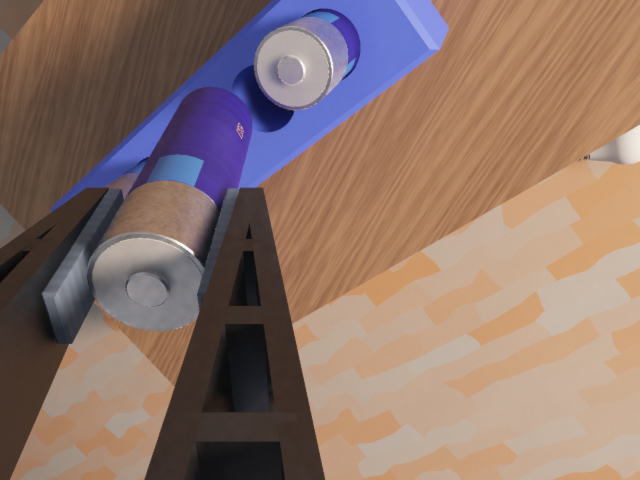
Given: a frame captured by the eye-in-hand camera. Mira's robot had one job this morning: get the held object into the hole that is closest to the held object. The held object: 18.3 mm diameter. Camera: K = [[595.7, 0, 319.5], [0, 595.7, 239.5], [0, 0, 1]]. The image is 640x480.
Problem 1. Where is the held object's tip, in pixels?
(214, 123)
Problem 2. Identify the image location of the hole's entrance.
(263, 99)
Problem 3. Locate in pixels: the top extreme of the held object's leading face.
(210, 86)
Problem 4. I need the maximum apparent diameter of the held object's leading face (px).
78
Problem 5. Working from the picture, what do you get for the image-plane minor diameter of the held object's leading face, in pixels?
70
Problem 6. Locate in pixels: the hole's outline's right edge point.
(295, 101)
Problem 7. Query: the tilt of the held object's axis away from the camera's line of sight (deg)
23
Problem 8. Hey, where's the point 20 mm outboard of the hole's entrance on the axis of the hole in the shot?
(237, 118)
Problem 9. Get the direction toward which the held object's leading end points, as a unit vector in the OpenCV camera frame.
[0.00, -0.53, 0.84]
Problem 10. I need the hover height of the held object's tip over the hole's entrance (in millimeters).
29
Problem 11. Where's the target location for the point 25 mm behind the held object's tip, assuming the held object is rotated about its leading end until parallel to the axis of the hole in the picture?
(165, 157)
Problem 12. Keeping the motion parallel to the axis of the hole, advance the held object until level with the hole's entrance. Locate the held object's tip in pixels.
(255, 95)
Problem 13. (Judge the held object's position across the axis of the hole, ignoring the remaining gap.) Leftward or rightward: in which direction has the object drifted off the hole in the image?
Leftward
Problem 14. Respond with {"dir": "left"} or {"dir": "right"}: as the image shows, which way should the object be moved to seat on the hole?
{"dir": "right"}
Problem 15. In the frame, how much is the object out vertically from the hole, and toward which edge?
1 mm, toward the top edge
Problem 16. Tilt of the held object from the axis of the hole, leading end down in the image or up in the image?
up
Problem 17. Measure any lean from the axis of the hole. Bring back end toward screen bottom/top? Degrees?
Toward screen top, 5°
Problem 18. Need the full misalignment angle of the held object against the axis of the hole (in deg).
15
